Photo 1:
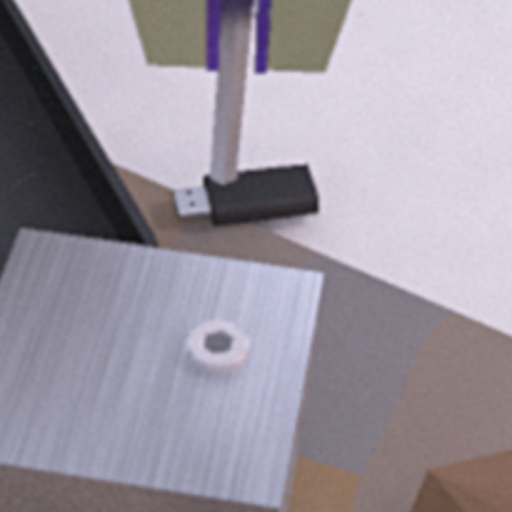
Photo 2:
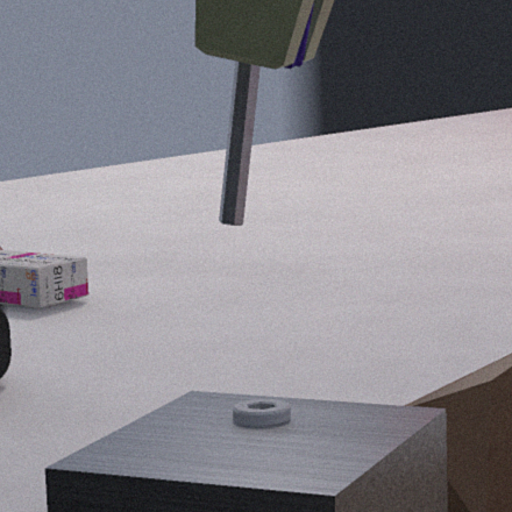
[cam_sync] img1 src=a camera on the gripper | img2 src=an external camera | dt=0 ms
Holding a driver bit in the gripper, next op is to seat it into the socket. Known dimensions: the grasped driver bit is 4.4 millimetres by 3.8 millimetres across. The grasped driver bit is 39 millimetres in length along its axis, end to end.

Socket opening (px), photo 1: (217, 341)
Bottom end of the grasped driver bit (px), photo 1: (223, 173)
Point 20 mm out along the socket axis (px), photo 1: (220, 252)
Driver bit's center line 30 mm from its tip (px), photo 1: (237, 6)
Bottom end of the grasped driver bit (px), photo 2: (230, 224)
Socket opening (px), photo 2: (261, 405)
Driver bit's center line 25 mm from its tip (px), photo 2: (246, 76)
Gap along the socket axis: 31.3 mm
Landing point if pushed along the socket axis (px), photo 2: (237, 404)
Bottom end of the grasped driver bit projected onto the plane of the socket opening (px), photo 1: (218, 321)
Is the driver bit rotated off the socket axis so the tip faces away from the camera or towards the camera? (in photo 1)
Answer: Away
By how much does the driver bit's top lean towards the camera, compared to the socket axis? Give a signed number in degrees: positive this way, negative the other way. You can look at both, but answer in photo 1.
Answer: 8
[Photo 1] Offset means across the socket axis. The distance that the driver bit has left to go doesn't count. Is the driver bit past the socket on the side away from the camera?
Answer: Yes
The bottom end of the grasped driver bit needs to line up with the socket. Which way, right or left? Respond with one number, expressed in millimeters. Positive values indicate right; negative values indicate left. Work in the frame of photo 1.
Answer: -0.1
